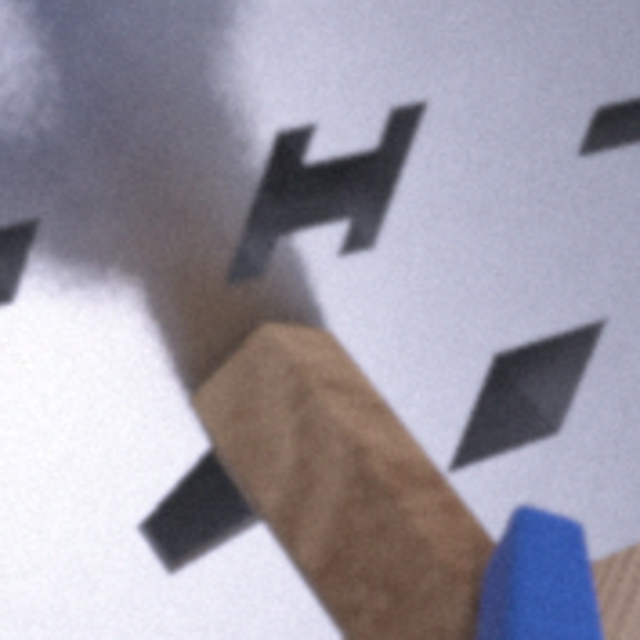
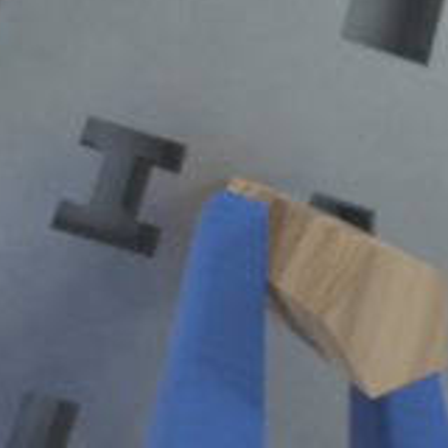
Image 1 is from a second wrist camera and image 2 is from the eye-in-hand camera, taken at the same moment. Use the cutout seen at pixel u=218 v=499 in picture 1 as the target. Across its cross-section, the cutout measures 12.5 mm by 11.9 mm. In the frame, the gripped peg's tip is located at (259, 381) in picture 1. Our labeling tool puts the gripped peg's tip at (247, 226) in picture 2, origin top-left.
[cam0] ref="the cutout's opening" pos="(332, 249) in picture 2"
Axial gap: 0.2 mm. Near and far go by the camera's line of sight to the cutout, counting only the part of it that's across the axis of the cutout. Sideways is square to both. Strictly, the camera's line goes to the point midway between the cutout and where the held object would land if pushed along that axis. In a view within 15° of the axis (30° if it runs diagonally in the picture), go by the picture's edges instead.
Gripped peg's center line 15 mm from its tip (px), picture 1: (373, 537)
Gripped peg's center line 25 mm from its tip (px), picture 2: (300, 260)
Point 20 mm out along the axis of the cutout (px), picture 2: (381, 277)
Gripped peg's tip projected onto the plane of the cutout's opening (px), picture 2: (246, 226)
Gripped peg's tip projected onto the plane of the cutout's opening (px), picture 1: (258, 379)
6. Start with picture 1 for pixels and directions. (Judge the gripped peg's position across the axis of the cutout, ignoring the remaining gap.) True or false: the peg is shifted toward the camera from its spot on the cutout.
True
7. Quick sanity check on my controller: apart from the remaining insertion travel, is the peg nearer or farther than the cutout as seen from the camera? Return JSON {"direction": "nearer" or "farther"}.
{"direction": "nearer"}
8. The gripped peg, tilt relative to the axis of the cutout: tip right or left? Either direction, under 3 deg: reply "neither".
neither
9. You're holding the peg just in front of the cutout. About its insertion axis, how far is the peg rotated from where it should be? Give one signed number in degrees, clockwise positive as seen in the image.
+2.8°
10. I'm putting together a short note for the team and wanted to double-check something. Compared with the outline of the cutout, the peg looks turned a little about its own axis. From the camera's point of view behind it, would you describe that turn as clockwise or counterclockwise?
Clockwise
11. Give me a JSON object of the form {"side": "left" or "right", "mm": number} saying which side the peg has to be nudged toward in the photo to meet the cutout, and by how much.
{"side": "left", "mm": 7}
